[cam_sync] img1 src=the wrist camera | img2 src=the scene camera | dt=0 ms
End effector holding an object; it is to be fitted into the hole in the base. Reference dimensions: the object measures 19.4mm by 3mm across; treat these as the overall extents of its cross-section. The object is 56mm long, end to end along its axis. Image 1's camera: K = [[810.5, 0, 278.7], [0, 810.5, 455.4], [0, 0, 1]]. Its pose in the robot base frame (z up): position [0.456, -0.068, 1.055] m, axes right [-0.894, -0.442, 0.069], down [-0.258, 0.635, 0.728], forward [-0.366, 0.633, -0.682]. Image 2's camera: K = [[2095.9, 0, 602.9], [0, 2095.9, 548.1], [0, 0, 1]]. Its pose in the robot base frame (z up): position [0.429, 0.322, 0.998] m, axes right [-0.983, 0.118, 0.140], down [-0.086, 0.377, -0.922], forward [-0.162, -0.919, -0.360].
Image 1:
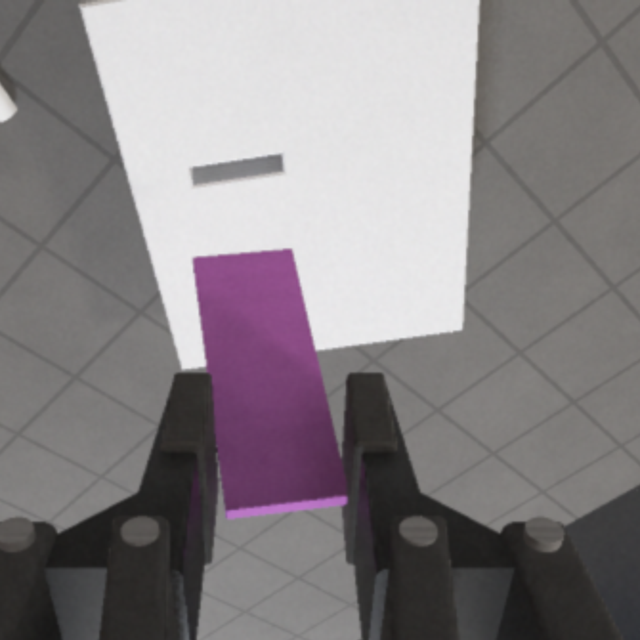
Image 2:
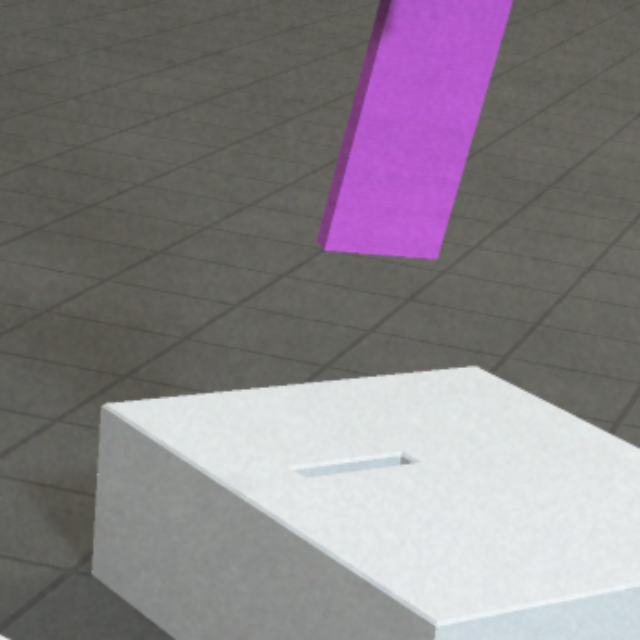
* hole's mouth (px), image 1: [236, 170]
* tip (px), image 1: [242, 257]
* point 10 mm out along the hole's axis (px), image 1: [238, 193]
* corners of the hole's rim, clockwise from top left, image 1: [188, 168], [282, 154], [284, 172], [192, 186]
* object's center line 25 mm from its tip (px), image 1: [260, 356]
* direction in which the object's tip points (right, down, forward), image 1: [-0.15, -0.83, 0.54]
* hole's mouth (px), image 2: [355, 464]
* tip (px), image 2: [377, 251]
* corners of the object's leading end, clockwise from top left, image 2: [315, 242], [428, 251], [436, 260], [324, 251]
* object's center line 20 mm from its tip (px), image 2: [411, 127]
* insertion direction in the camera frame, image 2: [-0.14, 0.92, 0.36]
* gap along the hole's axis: 34 mm
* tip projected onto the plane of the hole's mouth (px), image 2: [355, 464]
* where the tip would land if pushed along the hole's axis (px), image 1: [236, 170]
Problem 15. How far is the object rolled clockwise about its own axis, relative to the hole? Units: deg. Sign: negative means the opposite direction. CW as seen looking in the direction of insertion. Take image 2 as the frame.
7
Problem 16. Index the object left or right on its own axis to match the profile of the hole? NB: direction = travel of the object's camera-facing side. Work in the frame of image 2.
right
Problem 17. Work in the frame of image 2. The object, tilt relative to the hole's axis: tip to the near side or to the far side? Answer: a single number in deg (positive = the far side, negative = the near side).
7
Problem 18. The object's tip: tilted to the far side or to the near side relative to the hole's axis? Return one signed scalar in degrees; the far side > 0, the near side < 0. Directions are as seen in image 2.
7
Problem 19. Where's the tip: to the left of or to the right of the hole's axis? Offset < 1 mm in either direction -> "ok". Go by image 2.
ok
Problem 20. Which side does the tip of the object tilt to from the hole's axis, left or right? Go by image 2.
left
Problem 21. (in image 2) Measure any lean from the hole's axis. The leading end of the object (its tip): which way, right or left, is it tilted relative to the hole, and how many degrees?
Left, 9°
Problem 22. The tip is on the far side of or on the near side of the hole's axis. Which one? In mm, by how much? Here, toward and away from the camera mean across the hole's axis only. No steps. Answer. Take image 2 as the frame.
0 mm
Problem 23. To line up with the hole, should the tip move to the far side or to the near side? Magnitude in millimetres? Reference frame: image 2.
0 mm
